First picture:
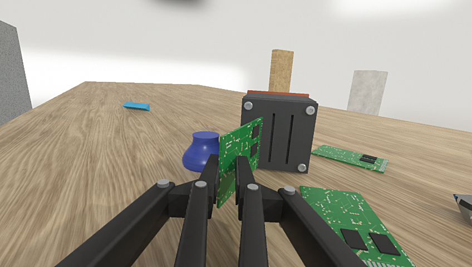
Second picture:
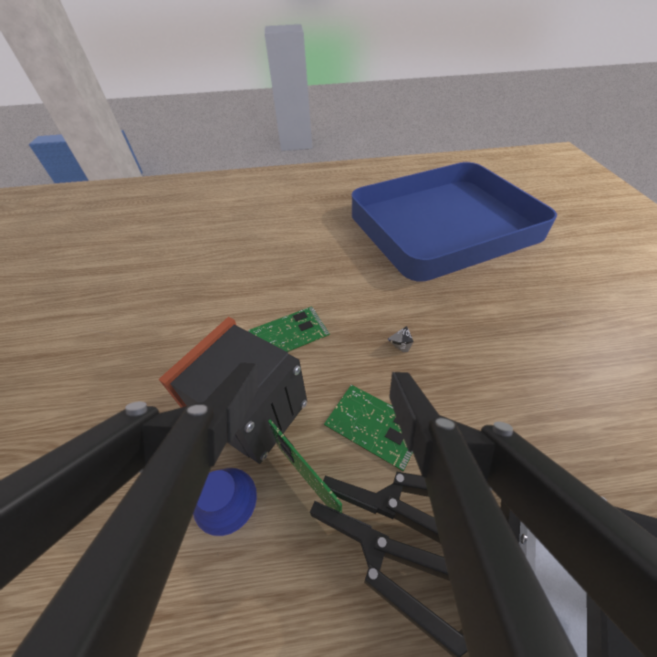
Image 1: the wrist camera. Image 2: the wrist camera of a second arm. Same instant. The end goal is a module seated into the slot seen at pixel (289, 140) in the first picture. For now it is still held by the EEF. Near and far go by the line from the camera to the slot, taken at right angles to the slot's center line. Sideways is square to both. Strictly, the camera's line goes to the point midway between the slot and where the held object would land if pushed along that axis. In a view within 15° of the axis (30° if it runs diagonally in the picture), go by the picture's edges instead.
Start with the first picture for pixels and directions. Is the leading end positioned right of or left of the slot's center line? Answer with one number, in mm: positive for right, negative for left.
-23.9
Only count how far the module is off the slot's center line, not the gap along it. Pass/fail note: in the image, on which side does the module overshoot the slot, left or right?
Left
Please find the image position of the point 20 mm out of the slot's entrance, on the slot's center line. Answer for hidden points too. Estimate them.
(291, 148)
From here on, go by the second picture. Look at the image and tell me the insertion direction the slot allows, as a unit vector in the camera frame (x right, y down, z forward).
[-0.85, -0.39, 0.36]
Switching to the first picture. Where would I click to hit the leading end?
(259, 142)
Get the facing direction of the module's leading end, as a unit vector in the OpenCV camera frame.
[0.42, -0.22, 0.88]
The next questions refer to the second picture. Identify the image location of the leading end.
(274, 433)
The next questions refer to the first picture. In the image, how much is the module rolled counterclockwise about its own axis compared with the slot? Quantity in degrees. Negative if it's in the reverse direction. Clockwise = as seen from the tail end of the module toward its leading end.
-1
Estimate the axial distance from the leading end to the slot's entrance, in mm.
4.6 mm
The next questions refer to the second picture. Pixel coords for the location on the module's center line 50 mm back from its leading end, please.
(322, 491)
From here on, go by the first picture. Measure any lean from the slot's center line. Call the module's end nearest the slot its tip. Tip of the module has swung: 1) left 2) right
2
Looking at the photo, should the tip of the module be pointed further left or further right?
It should be pointed further left.
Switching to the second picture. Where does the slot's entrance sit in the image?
(289, 402)
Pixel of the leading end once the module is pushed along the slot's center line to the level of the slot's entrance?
(268, 430)
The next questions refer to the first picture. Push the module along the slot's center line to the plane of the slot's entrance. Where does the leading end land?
(259, 140)
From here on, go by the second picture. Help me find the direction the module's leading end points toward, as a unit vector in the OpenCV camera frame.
[-0.67, -0.55, 0.49]
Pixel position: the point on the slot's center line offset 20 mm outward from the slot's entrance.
(312, 415)
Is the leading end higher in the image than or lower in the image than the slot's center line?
lower
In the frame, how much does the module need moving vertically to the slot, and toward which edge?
23.5 mm, toward the top edge
